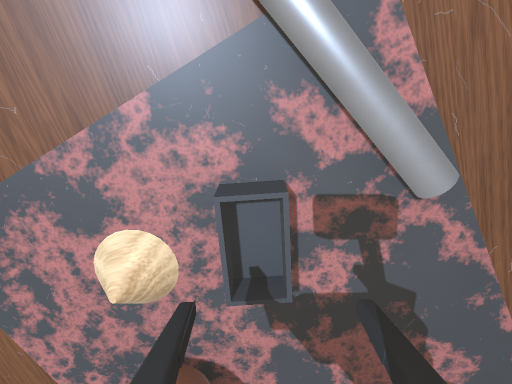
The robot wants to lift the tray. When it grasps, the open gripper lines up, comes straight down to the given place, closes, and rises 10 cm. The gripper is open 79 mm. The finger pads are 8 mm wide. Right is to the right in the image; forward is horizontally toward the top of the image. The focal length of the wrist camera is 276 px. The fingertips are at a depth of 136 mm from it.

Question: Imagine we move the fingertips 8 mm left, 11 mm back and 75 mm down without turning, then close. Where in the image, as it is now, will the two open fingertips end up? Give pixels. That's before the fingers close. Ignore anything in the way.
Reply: (205, 251) and (308, 249)

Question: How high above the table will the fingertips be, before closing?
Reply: 29 mm

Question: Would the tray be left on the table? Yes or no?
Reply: No

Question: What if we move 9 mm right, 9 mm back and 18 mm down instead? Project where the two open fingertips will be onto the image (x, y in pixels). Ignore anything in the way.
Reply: (219, 297) and (358, 295)

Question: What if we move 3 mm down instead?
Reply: (197, 304) and (354, 301)

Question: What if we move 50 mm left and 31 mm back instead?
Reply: (103, 357) and (254, 355)

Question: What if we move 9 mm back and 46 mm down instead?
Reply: (210, 269) and (330, 268)
